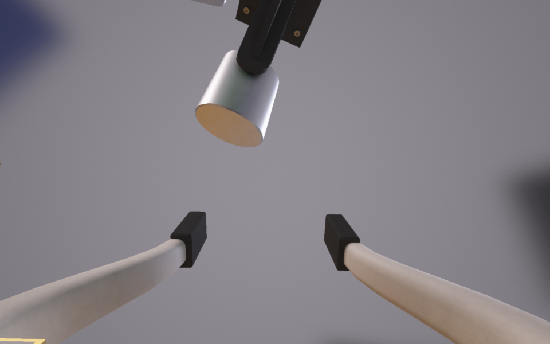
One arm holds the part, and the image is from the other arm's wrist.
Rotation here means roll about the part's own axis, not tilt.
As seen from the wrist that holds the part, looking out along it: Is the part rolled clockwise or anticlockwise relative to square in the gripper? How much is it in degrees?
anticlockwise, 9°

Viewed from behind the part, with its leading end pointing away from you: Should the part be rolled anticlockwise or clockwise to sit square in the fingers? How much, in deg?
clockwise, 9°
